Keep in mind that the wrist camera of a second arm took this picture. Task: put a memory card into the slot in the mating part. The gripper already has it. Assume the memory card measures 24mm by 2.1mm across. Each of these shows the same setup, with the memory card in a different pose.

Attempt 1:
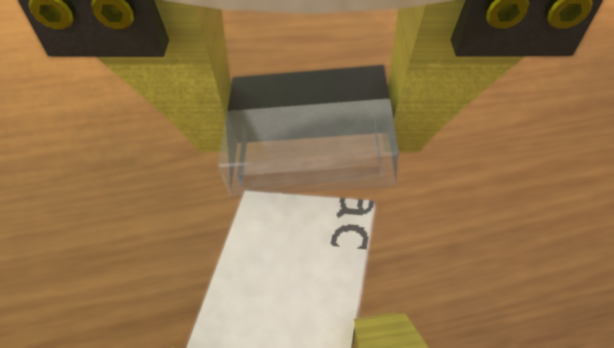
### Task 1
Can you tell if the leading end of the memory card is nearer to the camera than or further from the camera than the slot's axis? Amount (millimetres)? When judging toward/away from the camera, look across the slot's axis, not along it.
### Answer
2.7 mm further
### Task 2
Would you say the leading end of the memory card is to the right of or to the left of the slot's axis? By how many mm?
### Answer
0.2 mm left
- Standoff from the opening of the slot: 2.7 mm

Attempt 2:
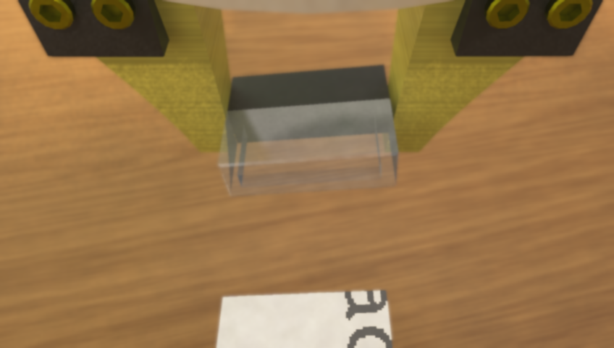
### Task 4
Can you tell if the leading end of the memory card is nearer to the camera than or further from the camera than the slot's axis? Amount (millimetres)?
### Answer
0.2 mm nearer
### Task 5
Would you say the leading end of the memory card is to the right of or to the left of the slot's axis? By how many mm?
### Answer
0.7 mm left
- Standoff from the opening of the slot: 22.6 mm

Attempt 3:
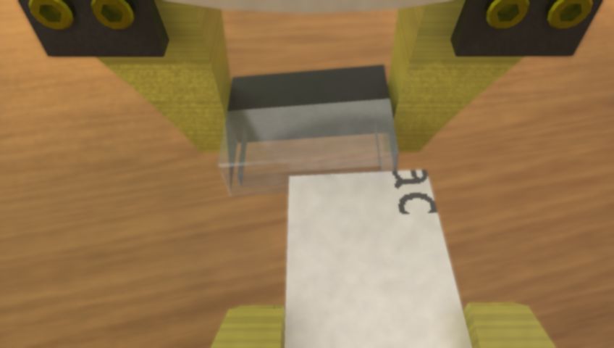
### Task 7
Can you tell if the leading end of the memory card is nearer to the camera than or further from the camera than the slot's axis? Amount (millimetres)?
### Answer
0.2 mm nearer
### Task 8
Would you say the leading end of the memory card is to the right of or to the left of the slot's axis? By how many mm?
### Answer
8.5 mm right
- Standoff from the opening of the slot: 0.4 mm

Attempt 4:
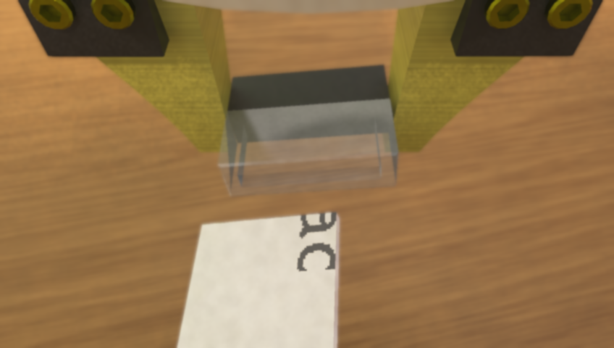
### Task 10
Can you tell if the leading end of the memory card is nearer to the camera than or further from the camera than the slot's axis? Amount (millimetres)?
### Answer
1.1 mm further
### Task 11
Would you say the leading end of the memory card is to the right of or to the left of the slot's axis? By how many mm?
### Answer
6.8 mm left
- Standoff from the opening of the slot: 8.9 mm

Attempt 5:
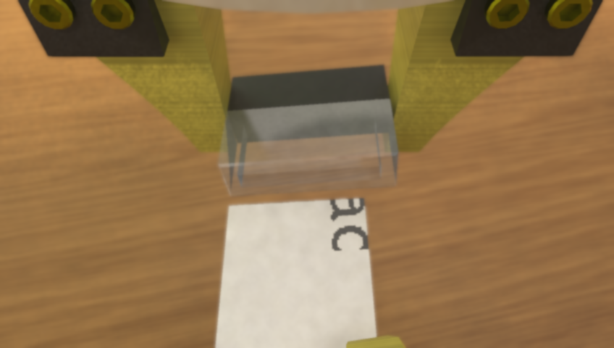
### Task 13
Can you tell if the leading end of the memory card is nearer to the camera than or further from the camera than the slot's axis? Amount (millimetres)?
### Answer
2.7 mm further
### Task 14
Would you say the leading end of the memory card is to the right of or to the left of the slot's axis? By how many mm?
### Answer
2.2 mm left
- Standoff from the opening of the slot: 4.1 mm

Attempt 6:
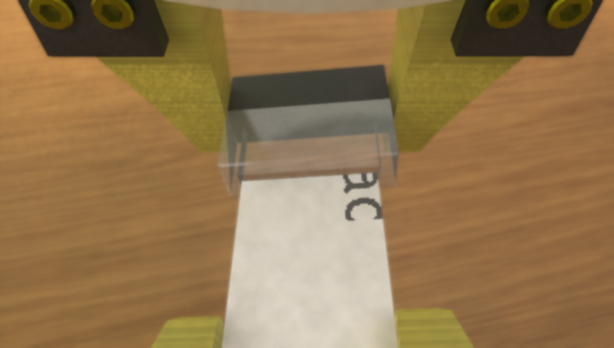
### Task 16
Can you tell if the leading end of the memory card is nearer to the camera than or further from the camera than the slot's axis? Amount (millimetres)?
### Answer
0.0 mm
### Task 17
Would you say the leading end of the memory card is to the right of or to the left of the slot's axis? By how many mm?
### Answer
0.0 mm
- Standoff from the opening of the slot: 0.7 mm

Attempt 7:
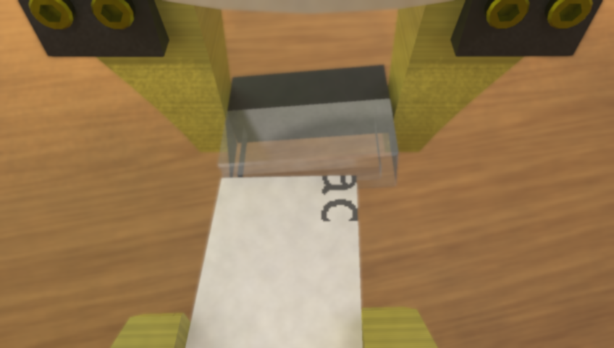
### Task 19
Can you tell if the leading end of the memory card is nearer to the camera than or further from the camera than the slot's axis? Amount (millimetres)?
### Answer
0.1 mm further
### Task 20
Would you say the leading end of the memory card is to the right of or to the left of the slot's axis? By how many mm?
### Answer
3.7 mm left
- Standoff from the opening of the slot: 0.6 mm

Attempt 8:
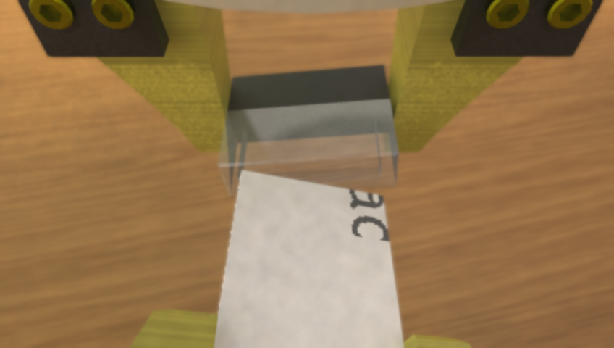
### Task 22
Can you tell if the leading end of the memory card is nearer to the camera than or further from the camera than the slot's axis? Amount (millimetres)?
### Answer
3.6 mm nearer
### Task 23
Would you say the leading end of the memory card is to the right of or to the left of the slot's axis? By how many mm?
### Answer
0.6 mm right
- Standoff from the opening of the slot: 4.9 mm
